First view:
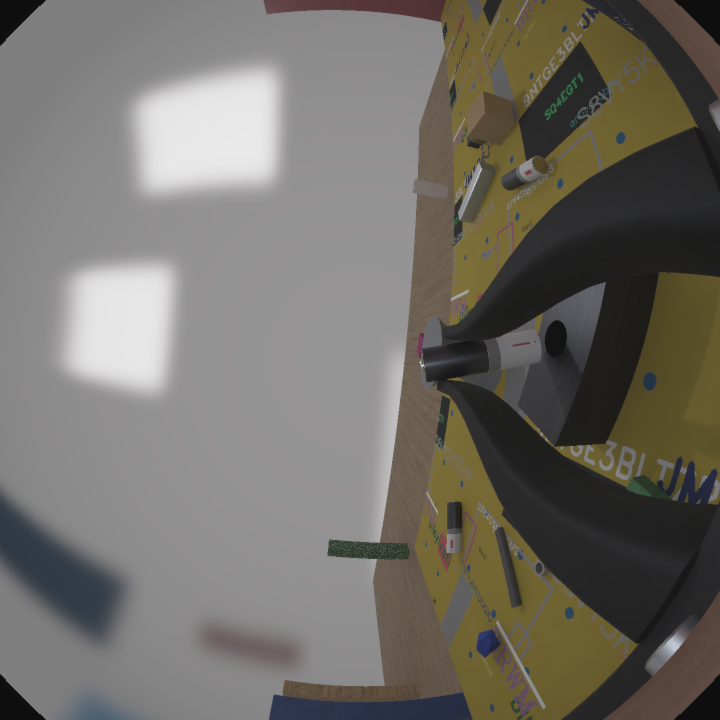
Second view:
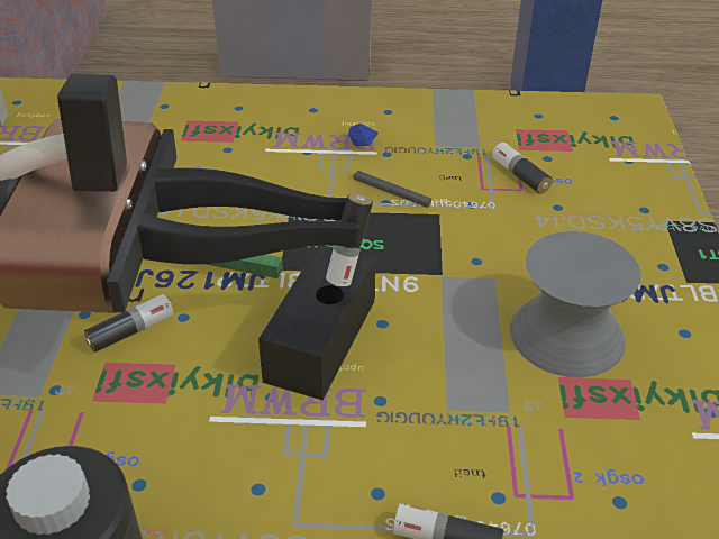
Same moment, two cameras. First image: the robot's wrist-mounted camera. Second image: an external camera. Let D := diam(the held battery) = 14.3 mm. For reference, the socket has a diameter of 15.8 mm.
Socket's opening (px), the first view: (555, 338)
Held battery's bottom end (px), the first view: (535, 346)
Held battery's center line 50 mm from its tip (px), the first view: (423, 365)
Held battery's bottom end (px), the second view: (338, 280)
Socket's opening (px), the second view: (329, 294)
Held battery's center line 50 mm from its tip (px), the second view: (360, 199)
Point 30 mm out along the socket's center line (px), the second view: (328, 253)
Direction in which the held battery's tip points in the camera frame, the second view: [-0.24, 0.87, 0.43]
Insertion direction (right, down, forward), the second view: [-0.01, 0.75, 0.66]
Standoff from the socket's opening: 7.3 mm
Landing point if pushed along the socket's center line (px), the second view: (338, 290)
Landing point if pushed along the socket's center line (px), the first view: (548, 348)

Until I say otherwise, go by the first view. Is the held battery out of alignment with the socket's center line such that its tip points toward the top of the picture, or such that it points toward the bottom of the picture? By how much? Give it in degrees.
Up, 16.9 degrees

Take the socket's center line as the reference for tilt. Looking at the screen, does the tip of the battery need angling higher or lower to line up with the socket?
Lower

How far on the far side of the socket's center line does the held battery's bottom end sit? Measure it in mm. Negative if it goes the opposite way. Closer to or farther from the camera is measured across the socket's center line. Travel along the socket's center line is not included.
4.2

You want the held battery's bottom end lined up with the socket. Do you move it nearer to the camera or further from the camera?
Nearer

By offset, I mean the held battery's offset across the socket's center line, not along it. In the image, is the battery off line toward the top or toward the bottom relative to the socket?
Toward the bottom

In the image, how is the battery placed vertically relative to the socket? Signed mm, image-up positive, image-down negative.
-4.6 mm

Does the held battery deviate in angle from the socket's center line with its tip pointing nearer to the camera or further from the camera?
Nearer

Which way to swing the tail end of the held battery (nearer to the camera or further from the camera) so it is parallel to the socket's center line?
Nearer

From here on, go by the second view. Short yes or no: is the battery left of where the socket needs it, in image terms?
No
